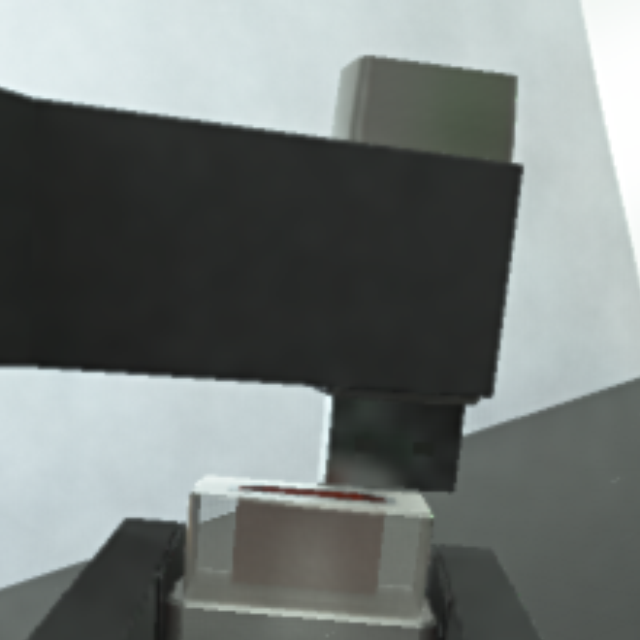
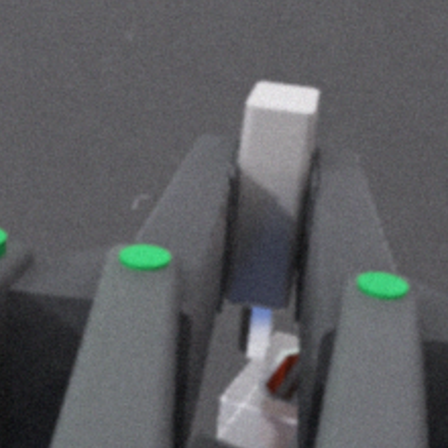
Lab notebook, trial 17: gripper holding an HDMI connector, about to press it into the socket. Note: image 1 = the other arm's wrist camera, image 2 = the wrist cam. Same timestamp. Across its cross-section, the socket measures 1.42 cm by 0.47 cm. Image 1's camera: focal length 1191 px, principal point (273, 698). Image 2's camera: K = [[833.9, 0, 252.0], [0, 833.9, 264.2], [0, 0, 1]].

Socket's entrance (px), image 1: (312, 493)
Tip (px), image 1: (383, 486)
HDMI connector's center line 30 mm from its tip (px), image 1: (417, 173)
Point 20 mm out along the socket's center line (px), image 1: (331, 275)
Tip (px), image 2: (255, 336)
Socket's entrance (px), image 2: (290, 373)
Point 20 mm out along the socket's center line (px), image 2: (308, 251)
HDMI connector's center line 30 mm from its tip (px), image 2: (277, 156)
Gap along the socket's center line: 0.1 mm
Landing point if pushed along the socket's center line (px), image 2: (255, 337)
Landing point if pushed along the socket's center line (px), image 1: (383, 487)
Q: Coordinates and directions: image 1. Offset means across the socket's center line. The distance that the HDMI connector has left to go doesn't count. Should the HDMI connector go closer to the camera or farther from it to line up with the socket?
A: Closer
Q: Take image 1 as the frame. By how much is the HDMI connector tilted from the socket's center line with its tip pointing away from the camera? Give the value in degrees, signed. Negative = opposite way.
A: 0
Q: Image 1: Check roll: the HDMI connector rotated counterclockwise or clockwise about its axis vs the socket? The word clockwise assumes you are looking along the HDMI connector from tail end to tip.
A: Counterclockwise
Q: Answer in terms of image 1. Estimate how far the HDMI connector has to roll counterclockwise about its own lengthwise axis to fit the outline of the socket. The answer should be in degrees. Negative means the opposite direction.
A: -14
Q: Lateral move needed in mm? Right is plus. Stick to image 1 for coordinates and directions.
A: -7.1 mm
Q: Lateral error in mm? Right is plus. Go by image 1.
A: 7.1 mm
